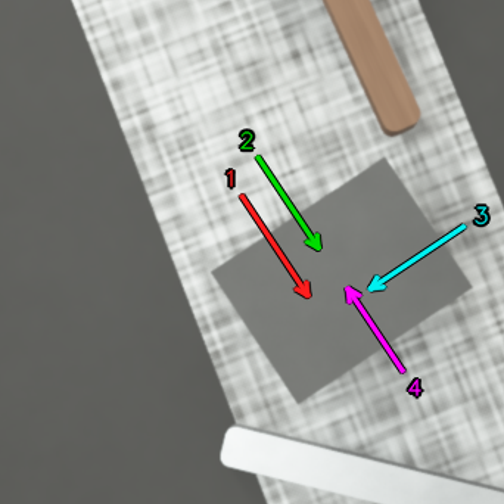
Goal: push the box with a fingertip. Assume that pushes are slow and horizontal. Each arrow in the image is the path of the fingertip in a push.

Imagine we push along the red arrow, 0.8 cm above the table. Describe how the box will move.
It slides, and turns counterclockwise by about 30° (seen from above).
